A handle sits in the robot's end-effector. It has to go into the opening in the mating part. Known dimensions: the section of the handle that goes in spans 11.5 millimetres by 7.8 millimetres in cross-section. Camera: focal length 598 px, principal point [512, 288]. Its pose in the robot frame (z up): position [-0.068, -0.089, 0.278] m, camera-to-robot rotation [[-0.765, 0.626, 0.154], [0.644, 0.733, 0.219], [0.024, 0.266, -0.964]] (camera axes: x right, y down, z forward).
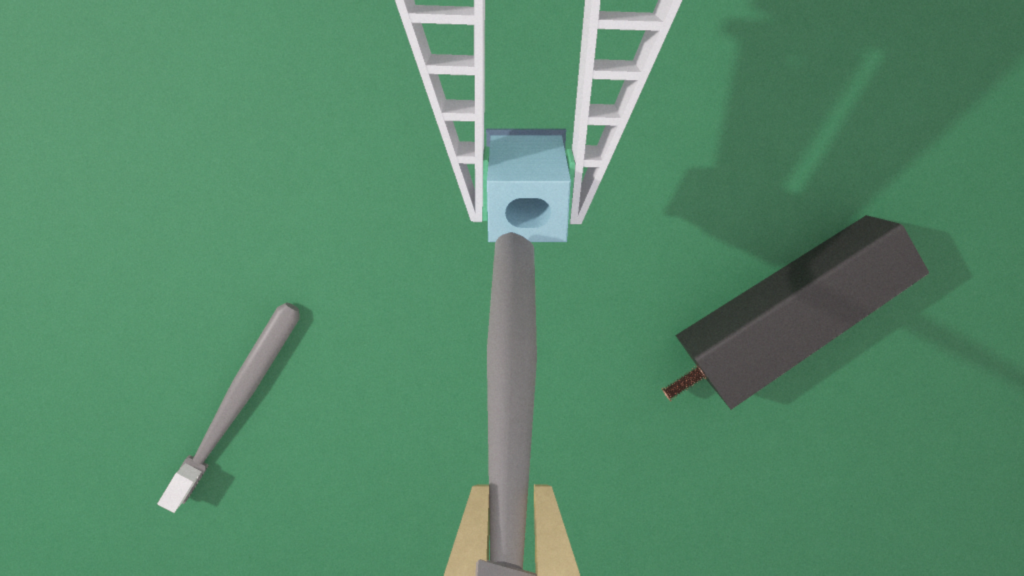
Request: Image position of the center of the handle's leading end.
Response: [515, 240]

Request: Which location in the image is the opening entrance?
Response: [528, 213]

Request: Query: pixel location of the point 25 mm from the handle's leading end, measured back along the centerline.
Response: [513, 290]

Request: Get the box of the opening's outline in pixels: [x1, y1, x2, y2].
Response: [505, 197, 551, 227]

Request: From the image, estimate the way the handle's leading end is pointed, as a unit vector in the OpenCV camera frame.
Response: [0.02, -0.58, 0.82]

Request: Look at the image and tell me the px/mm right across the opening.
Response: 3.4

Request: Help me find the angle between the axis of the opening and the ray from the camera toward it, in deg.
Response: 27.4

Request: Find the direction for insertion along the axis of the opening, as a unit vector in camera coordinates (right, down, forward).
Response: [0.00, -0.57, 0.82]

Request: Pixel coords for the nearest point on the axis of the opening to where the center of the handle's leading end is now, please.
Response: [528, 220]

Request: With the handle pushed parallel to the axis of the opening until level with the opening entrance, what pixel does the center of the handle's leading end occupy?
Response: [514, 232]

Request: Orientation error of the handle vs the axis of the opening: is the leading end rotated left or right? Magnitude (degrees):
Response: 1.0° right

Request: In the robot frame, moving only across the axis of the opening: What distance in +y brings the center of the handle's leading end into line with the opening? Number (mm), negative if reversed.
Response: -2.2

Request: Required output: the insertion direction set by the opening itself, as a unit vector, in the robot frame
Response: [-0.23, -0.24, -0.94]

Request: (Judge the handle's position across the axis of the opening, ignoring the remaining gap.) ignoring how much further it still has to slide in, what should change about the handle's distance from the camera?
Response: make it closer

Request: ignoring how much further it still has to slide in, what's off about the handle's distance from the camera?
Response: it's too far

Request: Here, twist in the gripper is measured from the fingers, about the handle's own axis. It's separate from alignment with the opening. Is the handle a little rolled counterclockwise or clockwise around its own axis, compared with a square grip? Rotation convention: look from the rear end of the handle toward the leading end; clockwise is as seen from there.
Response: Clockwise

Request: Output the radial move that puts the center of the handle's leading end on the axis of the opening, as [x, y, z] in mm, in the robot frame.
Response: [-6.8, -2.2, 2.2]

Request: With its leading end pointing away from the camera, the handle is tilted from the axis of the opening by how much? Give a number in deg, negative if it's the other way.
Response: -0.7

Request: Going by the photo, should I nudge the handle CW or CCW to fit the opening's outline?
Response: Nudge it 25.4° CCW.

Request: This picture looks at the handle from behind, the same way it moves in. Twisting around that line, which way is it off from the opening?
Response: Clockwise.

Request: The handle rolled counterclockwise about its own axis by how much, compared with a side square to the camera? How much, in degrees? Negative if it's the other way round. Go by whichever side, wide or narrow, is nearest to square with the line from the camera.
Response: -24.2

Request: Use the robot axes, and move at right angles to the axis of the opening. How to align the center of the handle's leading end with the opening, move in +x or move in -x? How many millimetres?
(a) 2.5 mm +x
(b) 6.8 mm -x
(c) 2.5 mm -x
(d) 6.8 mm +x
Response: b
